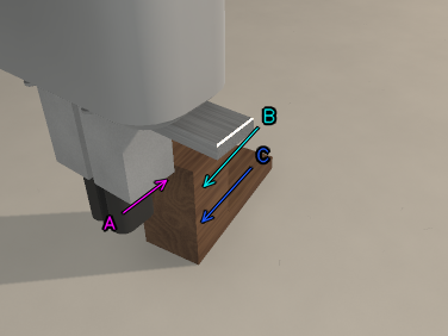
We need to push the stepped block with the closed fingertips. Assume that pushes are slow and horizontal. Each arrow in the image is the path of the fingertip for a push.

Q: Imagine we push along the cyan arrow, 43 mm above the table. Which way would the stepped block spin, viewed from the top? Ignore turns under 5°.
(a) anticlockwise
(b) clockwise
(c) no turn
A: b
